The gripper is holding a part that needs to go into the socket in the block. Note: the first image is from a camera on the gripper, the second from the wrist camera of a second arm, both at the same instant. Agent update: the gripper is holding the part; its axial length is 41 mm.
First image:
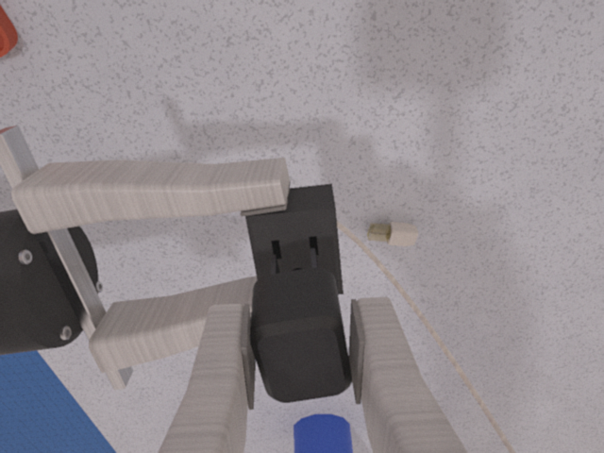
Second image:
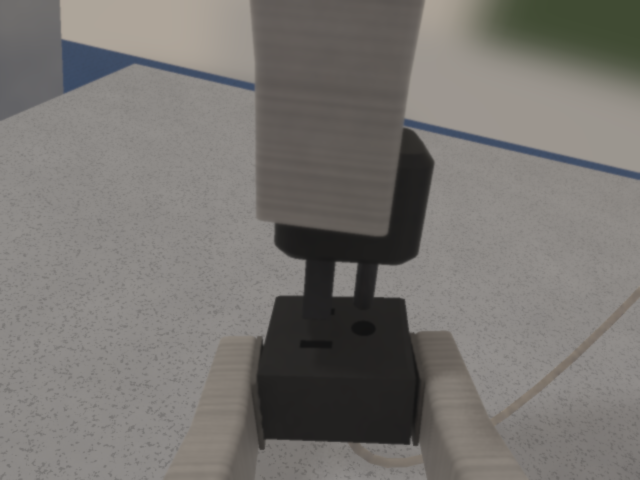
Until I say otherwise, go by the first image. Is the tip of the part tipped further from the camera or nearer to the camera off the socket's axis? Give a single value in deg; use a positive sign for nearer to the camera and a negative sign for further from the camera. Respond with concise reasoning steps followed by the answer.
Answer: Tip at [297, 271]
30 mm back along its center line: [301, 337]
If it were straight, that would be at [297, 330]
The difference has a component of 7.5 px further from the camera
At about 2.83 px/mm, that's 7.5 / 2.83 = 2.7 mm
Its back end leans asin(2.7 / 30) = 5° that way, so its tip points nearer to the camera
So: +5
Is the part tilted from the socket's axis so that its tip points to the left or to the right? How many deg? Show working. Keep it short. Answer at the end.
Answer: Tip at [297, 271]
30 mm back along its center line: [301, 337]
If it were straight, that would be at [297, 330]
The difference has a component of 4.4 px to the right
At about 3.62 px/mm, that's 4.4 / 3.62 = 1.2 mm
Its back end leans asin(1.2 / 30) = 2° that way, so its tip points to the left
So: left, 2°
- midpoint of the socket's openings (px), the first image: [296, 260]
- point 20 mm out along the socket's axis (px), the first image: [296, 295]
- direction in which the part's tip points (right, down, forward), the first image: [-0.05, -0.54, 0.84]
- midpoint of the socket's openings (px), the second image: [339, 327]
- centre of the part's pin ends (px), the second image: [338, 303]
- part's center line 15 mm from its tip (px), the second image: [343, 248]
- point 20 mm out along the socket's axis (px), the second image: [338, 256]
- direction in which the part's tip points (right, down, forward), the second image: [-0.07, 0.89, 0.46]
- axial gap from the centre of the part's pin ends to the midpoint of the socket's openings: 6.9 mm
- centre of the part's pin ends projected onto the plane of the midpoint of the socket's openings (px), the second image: [338, 327]
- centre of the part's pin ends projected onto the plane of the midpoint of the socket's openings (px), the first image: [297, 260]
